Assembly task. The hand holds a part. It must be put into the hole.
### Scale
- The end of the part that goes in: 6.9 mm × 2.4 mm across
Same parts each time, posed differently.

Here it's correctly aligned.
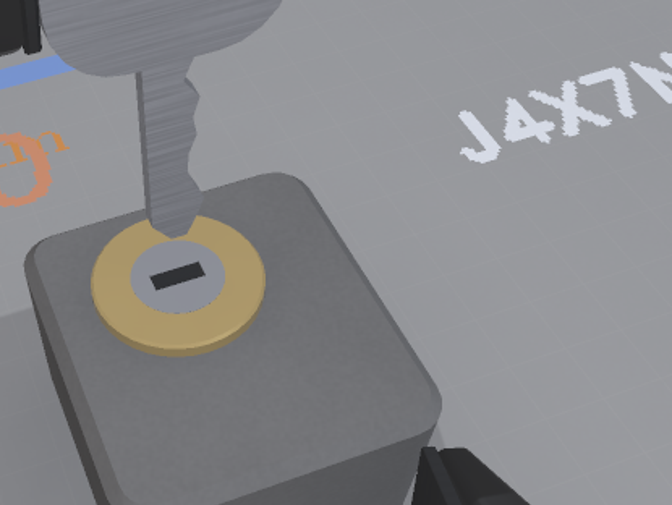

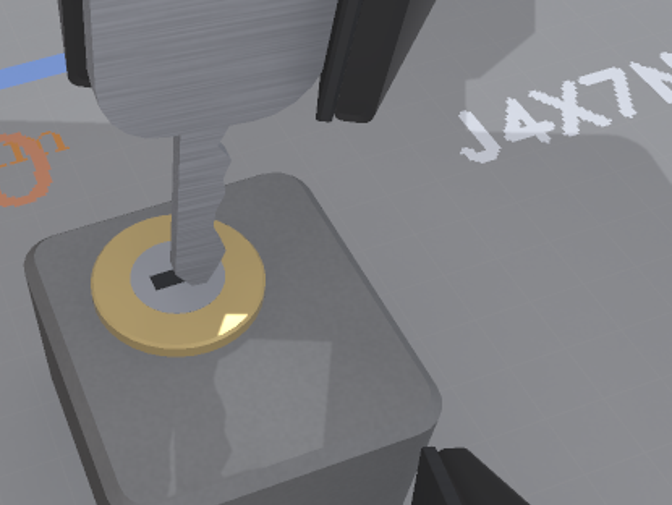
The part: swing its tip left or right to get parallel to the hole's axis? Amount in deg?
3 deg right
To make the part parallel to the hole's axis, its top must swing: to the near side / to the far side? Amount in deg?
1 deg to the near side
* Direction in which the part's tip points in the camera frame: [0.00, 0.56, 0.83]
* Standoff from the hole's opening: 0.2 mm

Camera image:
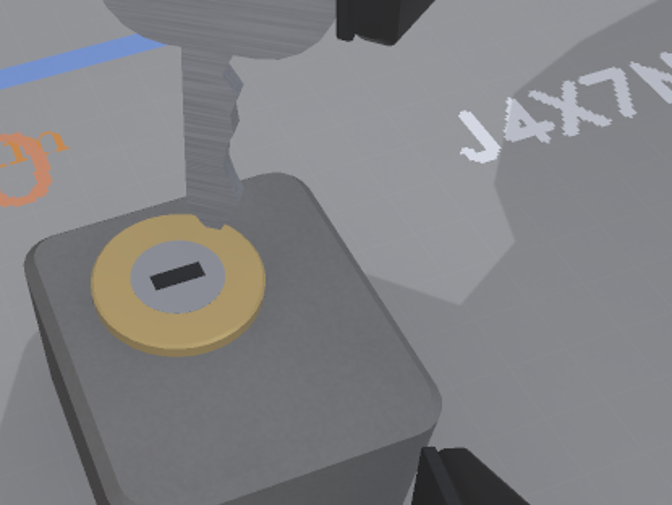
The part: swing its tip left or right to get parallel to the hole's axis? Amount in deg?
1 deg left
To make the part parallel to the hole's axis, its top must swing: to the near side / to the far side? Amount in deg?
1 deg to the near side
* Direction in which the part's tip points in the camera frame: [0.06, 0.57, 0.82]
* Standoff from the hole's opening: 7.8 mm

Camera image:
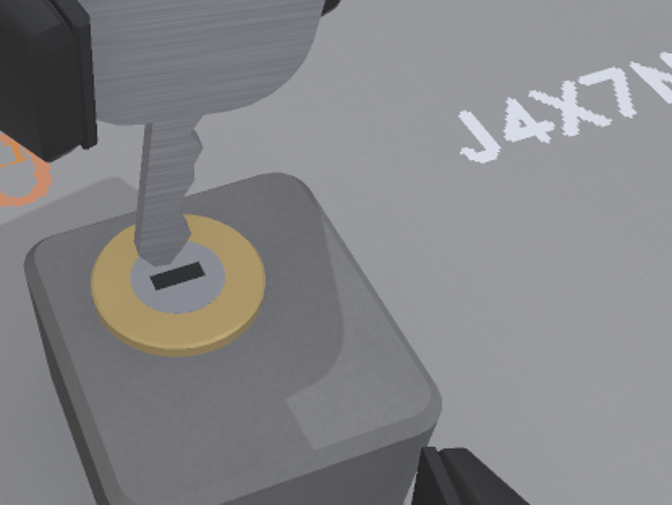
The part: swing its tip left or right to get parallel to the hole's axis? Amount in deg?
7 deg right
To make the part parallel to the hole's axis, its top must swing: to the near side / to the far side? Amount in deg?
4 deg to the far side
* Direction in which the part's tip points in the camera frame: [-0.08, 0.49, 0.87]
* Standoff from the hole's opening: 3.6 mm

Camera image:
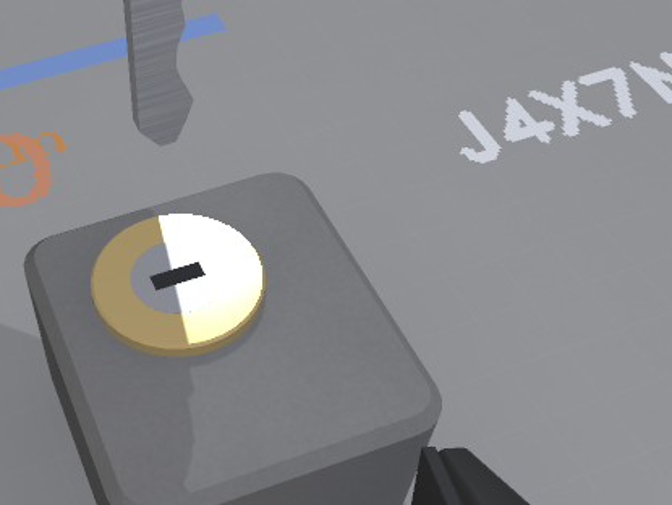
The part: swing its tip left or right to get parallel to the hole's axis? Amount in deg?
0 deg
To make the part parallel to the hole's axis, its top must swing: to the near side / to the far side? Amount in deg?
1 deg to the far side
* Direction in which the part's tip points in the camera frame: [0.04, 0.54, 0.84]
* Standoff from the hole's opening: 19.2 mm

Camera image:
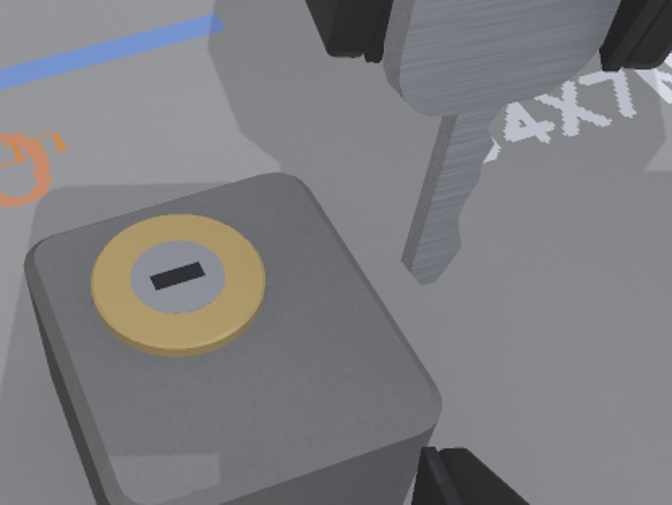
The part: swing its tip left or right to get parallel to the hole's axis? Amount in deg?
2 deg right
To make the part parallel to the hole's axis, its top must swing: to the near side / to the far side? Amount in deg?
8 deg to the near side
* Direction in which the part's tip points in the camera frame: [-0.01, 0.65, 0.76]
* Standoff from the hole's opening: 1.1 mm

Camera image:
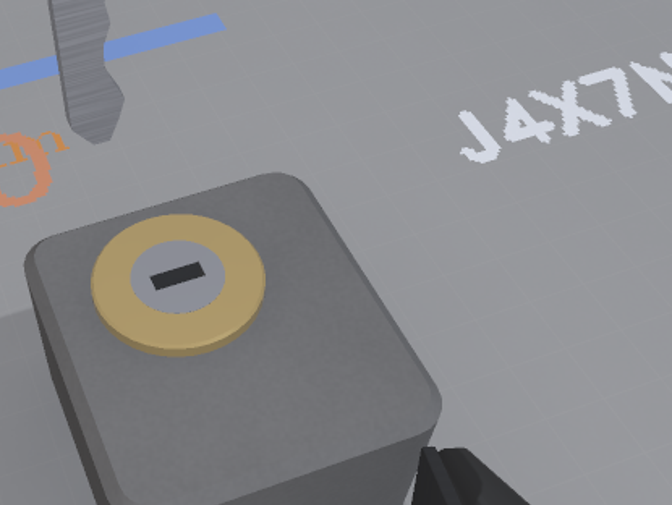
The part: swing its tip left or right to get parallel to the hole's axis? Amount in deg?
0 deg
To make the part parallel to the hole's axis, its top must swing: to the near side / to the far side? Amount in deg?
0 deg
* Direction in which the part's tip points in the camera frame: [0.05, 0.55, 0.84]
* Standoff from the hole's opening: 19.0 mm

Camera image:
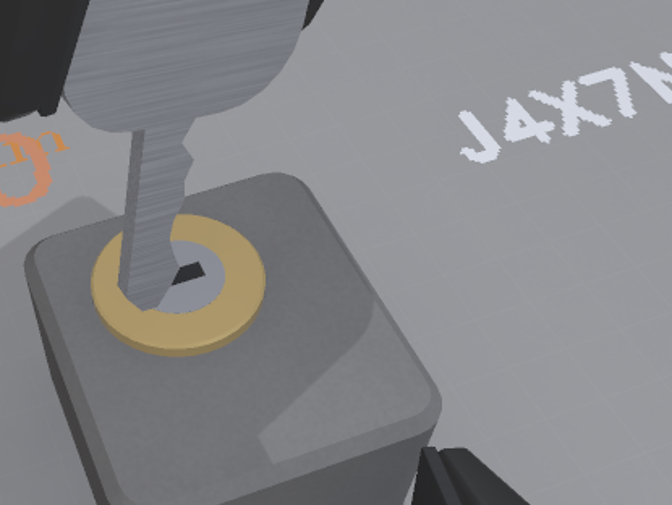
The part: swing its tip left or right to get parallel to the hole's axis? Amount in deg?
9 deg right
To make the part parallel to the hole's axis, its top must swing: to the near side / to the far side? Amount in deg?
7 deg to the near side
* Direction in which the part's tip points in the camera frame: [-0.10, 0.65, 0.76]
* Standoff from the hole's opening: 8.2 mm
